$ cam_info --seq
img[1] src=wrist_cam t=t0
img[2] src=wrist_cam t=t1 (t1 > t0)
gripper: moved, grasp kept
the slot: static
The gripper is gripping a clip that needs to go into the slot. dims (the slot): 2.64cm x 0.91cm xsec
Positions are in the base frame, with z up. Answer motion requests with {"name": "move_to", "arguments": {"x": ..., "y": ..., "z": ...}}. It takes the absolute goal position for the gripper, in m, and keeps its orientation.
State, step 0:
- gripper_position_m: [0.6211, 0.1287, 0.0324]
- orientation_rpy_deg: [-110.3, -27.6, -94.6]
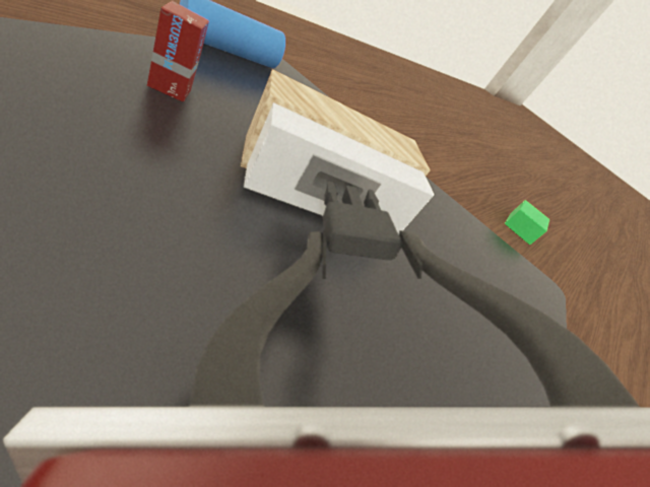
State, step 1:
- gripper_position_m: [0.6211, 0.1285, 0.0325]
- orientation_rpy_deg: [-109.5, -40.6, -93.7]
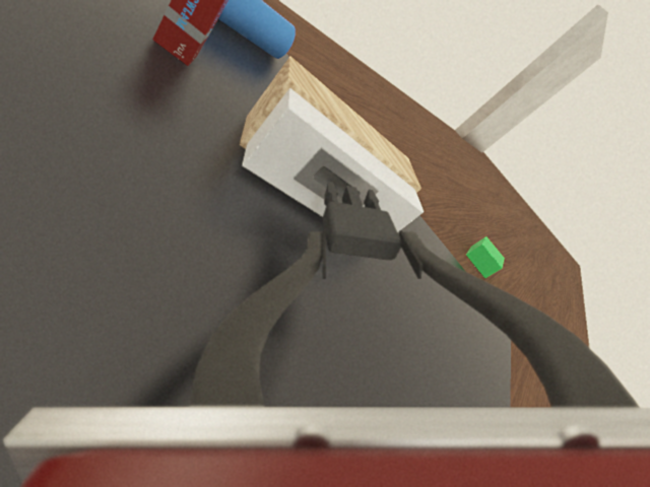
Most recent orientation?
[-109.5, -40.6, -93.7]

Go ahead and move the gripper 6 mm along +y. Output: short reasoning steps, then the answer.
Now at [0.6211, 0.1285, 0.0325]
Move by [0.0000, 0.0060, 0.0000]
x: 0.6211 + 0.0000 = 0.6211
y: 0.1285 + 0.0060 = 0.1345
z: 0.0325 + 0.0000 = 0.0325
Answer: {"name": "move_to", "arguments": {"x": 0.6211, "y": 0.1345, "z": 0.0325}}

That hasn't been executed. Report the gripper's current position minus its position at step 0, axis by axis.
[0.0000, -0.0002, 0.0001]

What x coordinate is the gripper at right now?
0.6211
